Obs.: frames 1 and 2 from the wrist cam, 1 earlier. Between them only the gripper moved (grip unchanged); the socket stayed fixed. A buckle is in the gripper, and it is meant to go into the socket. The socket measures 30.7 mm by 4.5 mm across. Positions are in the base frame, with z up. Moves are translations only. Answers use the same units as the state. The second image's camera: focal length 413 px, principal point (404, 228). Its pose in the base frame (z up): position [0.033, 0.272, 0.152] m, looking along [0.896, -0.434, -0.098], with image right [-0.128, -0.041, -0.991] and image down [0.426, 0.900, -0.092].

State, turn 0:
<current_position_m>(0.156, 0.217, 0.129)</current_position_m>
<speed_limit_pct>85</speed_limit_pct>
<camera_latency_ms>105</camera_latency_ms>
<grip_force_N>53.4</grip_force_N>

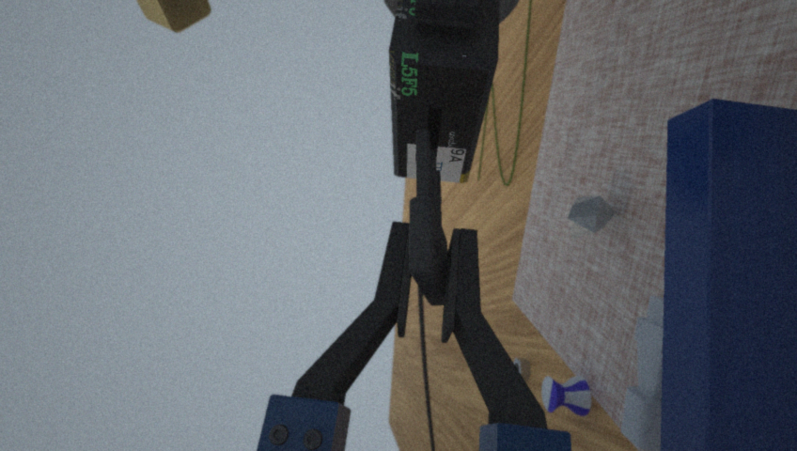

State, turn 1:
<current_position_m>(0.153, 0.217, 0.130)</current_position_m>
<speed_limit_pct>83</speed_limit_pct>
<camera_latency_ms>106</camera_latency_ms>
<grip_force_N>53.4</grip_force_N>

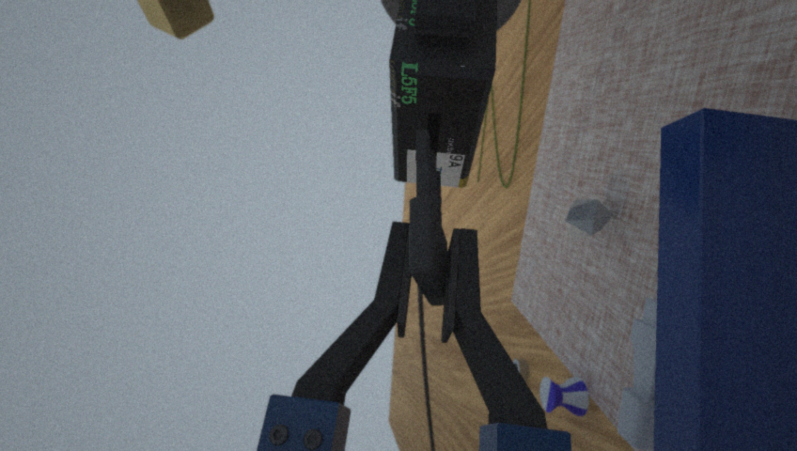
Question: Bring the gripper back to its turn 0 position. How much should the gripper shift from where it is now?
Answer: (0.003, 0.000, -0.001)
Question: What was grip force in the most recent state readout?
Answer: 53.4 N
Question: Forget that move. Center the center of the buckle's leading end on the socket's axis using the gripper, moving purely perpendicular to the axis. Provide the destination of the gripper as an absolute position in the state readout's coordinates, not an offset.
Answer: (0.156, 0.217, 0.129)
